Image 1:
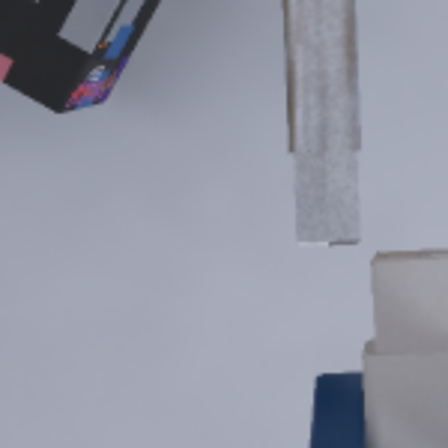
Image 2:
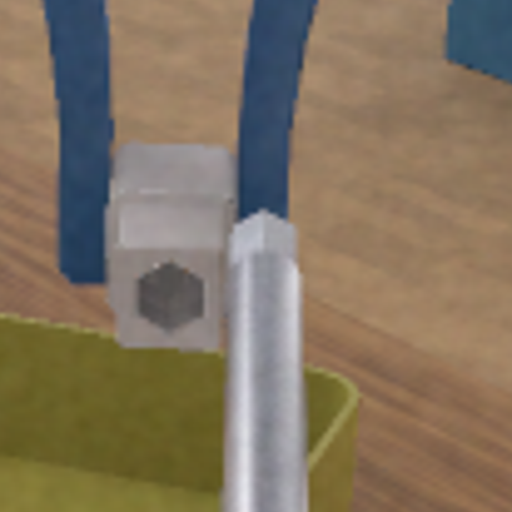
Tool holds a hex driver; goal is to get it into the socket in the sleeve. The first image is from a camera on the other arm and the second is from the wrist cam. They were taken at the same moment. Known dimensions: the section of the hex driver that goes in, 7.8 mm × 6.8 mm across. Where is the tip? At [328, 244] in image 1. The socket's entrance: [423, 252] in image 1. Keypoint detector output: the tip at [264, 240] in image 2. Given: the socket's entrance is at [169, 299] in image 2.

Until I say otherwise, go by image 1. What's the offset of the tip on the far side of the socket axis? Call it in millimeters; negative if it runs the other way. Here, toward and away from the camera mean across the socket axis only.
-8
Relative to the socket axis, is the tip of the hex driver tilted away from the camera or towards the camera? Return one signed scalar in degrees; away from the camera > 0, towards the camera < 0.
-1
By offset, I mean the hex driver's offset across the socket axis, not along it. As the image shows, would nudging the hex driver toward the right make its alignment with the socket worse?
No
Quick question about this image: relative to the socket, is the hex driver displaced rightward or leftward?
It's displaced leftward.
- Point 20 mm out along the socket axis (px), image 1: [415, 76]
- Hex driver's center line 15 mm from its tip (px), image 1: [323, 105]
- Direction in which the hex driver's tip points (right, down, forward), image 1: [0.04, 1.00, 0.01]
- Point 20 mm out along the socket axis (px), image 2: [165, 387]
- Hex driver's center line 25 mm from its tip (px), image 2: [264, 353]
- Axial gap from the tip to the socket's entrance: 2 mm
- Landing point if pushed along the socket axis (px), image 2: [264, 232]
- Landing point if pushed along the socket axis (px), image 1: [329, 261]
